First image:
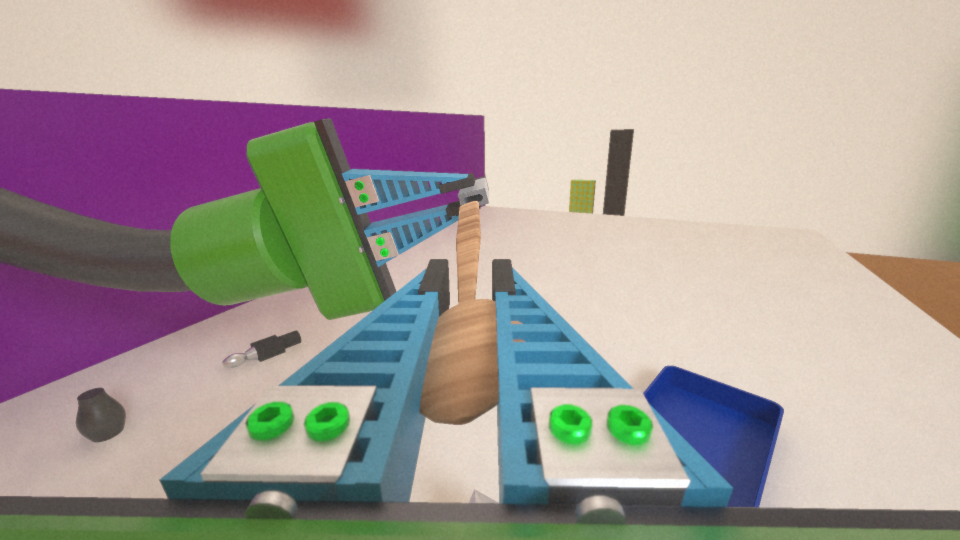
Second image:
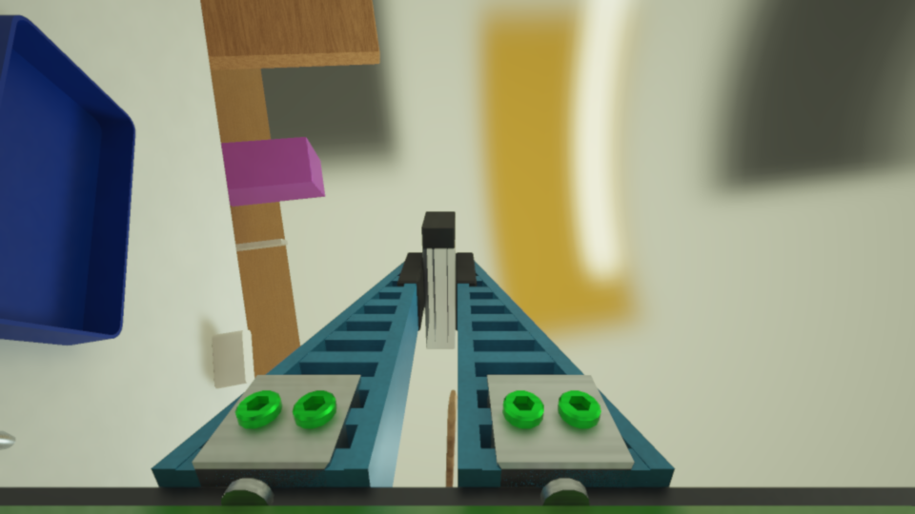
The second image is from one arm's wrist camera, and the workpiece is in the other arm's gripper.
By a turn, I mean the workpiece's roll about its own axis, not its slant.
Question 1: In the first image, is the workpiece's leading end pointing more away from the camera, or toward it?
away

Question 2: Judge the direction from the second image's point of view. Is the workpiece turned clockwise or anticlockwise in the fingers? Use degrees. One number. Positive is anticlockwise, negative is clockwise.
-18

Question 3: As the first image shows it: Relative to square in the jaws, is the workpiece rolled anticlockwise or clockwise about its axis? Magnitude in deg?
anticlockwise, 18 degrees
